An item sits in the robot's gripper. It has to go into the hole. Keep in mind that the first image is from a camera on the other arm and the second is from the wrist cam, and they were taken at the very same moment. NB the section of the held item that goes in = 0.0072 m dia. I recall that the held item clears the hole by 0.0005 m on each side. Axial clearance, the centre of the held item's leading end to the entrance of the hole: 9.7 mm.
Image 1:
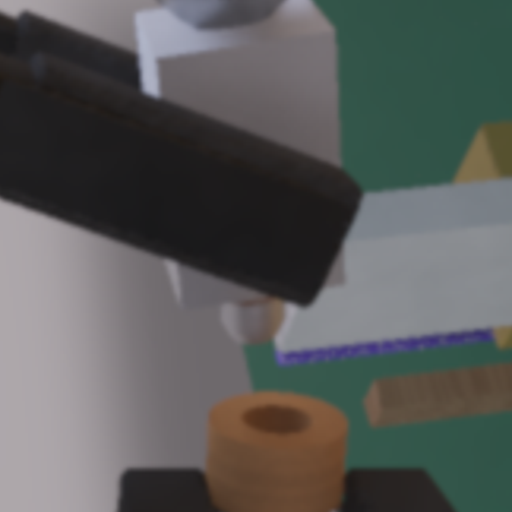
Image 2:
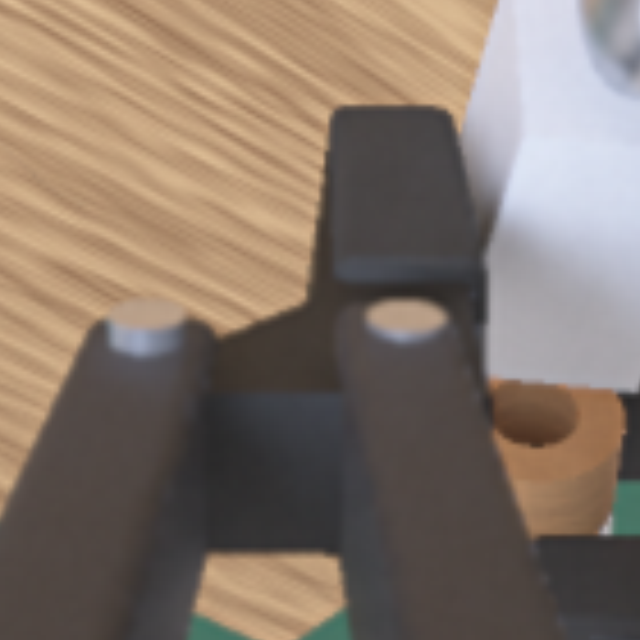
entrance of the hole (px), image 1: (277, 419)
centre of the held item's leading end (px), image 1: (255, 332)
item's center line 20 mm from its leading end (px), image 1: (242, 169)
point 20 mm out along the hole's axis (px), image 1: (288, 251)
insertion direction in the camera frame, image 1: [-0.01, 0.93, 0.36]
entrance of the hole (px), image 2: (532, 411)
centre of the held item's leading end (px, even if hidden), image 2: (513, 353)
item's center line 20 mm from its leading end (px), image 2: (568, 199)
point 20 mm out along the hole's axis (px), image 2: (548, 240)
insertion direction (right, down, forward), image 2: [0.00, 0.82, 0.57]
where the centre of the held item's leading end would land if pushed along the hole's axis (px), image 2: (507, 434)
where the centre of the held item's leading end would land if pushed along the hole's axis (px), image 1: (250, 411)
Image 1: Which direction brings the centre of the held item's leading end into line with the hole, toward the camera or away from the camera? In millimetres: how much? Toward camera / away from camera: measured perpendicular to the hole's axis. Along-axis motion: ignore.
toward, 1.7 mm
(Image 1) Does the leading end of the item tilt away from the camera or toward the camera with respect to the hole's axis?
away
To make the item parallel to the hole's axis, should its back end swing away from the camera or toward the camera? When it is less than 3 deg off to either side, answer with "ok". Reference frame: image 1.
away
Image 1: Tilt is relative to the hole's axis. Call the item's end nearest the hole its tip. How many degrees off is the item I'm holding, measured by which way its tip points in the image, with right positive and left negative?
6°
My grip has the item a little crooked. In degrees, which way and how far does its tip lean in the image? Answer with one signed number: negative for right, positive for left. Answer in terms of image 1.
-6°
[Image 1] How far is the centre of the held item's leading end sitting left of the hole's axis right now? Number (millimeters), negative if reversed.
3.1
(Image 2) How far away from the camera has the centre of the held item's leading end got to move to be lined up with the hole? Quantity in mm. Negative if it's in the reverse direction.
2.9
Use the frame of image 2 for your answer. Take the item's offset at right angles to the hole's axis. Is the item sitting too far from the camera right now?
No
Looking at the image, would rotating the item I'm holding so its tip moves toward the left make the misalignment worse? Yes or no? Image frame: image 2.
Yes
